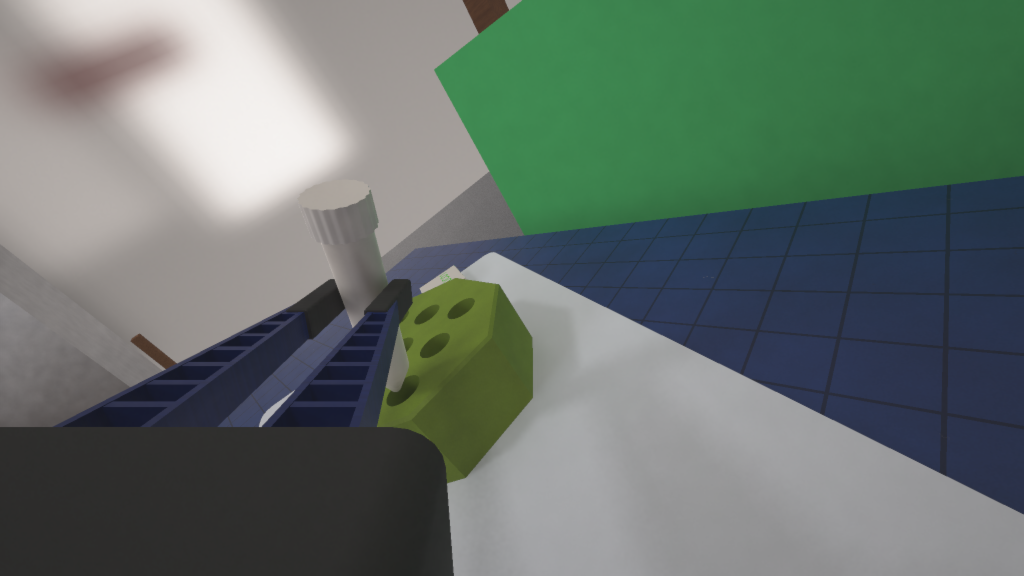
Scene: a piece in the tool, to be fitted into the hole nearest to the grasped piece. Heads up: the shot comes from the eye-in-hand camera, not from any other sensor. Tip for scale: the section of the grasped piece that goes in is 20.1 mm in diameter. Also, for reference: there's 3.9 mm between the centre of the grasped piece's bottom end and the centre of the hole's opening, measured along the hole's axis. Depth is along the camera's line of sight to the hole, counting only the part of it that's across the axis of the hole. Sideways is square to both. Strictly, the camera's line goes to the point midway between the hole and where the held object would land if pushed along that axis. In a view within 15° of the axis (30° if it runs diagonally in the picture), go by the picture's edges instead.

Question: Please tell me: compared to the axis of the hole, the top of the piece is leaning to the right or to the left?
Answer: Right

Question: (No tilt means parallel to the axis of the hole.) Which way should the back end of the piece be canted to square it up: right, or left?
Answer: It should be canted left.

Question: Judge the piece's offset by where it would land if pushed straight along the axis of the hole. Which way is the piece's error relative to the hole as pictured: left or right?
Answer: Left

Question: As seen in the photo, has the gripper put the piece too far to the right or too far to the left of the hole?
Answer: It has put it too far to the left.

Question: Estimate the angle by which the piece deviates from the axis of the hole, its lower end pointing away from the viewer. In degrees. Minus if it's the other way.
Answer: +26

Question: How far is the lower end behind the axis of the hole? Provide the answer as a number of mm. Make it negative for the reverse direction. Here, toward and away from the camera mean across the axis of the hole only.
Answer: -0.3

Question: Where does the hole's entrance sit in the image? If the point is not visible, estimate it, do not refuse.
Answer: (402, 390)

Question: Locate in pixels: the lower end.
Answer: (396, 388)

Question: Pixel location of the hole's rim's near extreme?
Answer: (409, 397)

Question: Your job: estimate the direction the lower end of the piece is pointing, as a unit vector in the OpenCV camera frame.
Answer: [0.00, 0.77, 0.64]

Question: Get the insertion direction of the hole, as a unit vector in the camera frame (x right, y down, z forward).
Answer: [0.47, 0.77, 0.44]

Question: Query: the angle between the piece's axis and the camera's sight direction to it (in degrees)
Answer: 39°

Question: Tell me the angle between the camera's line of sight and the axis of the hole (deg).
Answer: 62°
